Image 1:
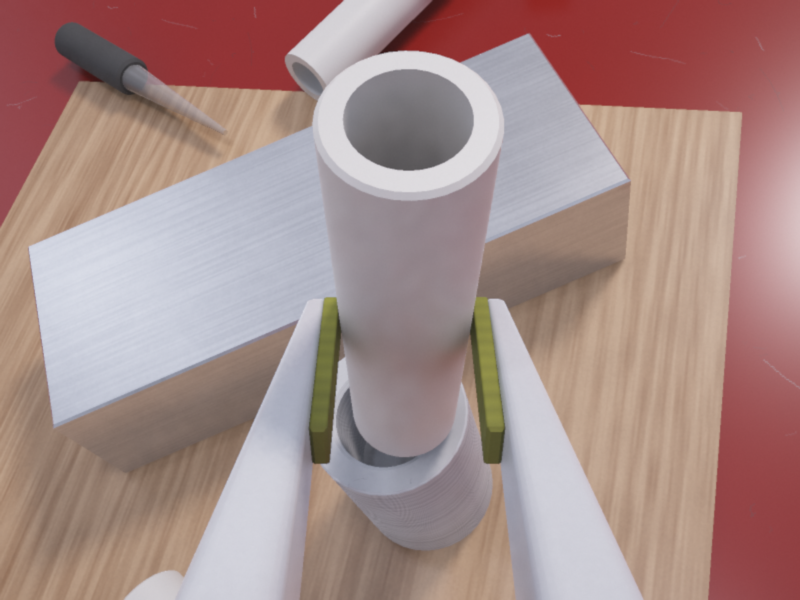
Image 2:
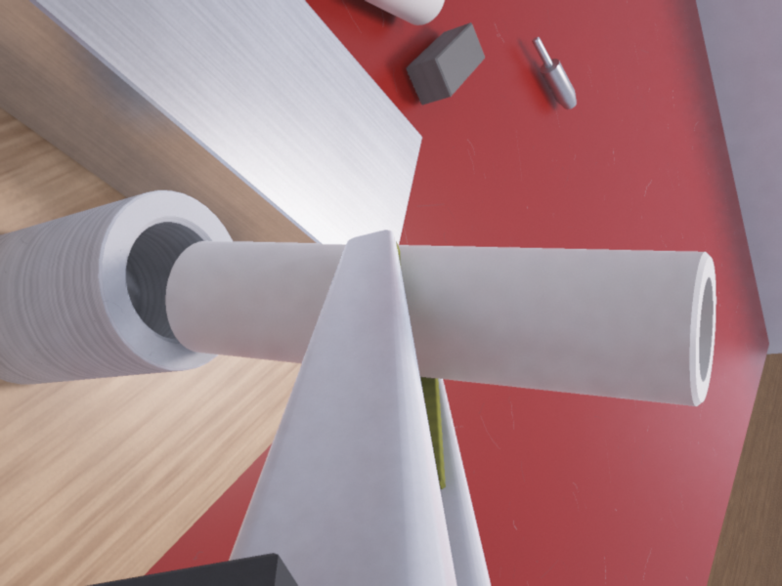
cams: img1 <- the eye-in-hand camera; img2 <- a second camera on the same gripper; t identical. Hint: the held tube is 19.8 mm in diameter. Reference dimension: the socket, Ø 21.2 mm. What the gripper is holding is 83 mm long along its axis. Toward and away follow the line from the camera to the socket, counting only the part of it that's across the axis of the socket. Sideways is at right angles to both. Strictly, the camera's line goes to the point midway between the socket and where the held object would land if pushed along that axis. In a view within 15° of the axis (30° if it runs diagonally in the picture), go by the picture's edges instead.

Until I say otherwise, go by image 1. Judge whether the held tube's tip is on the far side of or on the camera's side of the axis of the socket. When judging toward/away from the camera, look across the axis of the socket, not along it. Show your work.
Image 1: tip at (404, 407), socket at (386, 414)
Image 2: tip at (206, 296), socket at (179, 279)
Let g be the gap along the axis, d the offset away from image 1's camera, and s the offset to the right in image 1
s ≈ 3.7 mm
In image 1 it looks -0.6 mm out along the axis: 0.42 g + 0.91 d - 0.03 s = -0.6
In image 2 it looks 3.9 mm out along the axis: 0.65 g + 0.39 d + 0.65 s = 3.9
Solving: g = 3.6 mm, d = -2.2 mm
Final answer: camera's side
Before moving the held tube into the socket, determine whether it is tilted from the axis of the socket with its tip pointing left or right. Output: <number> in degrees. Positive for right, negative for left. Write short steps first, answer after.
Tip at (404, 407)
50 mm back along its center line: (406, 278)
If it were straight, that would be at (335, 275)
The difference has a component of 59.7 px right
At about 7.16 px/mm, that's 59.7 / 7.16 = 8.3 mm
Its back end leans asin(8.3 / 50) = 10° that way, so its tip points left
Final answer: -10
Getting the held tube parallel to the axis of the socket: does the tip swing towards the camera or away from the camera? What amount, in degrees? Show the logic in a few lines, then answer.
Tip at (404, 407)
50 mm back along its center line: (406, 278)
If it were straight, that would be at (335, 275)
The difference has a component of 32.3 px towards the camera
At about 5.99 px/mm, that's 32.3 / 5.99 = 5.4 mm
Its back end leans asin(5.4 / 50) = 6° that way, so its tip points away from the camera
Final answer: towards, 6°
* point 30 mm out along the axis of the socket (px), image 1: (348, 348)
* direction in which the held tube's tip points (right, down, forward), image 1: [0.00, 0.47, 0.88]
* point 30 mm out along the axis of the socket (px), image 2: (306, 255)
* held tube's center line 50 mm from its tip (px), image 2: (466, 313)
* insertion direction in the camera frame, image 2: [-0.81, 0.12, 0.57]
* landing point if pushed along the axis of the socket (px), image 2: (192, 299)
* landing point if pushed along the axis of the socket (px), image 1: (408, 413)
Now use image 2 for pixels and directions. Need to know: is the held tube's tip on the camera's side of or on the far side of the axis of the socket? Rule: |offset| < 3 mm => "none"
none
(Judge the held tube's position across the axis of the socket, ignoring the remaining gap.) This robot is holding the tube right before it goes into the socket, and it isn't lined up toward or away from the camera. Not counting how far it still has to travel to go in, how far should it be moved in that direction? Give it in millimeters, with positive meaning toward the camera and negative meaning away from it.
+2.1 mm
